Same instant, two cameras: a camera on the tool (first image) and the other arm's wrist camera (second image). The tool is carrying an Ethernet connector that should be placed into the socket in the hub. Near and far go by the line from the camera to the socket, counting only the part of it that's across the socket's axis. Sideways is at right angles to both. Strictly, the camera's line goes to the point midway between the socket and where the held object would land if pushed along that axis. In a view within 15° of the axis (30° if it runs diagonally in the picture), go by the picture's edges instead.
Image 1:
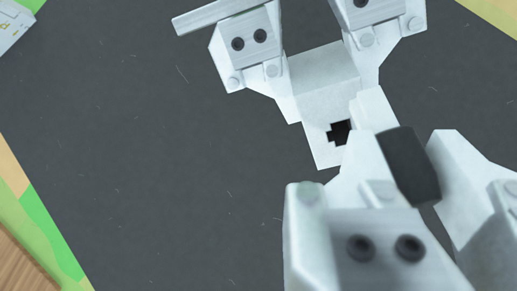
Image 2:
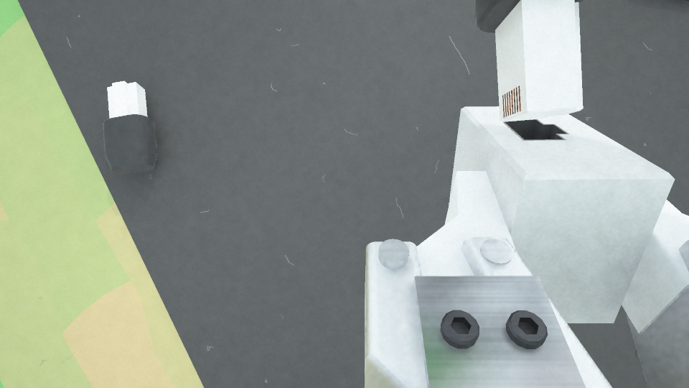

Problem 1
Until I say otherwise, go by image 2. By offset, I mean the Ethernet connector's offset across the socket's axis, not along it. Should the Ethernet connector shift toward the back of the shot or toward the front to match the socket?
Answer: Toward the back
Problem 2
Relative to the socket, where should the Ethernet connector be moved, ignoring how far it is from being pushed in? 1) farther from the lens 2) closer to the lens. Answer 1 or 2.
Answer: 1
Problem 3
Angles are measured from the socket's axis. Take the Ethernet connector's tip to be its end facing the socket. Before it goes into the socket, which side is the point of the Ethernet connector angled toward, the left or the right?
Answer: It's angled toward the right.
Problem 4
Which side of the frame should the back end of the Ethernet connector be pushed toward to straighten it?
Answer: Right
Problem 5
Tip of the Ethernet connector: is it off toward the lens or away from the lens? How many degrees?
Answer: Toward the lens, 20°
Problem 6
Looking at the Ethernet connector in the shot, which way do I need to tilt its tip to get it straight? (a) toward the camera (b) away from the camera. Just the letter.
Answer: b
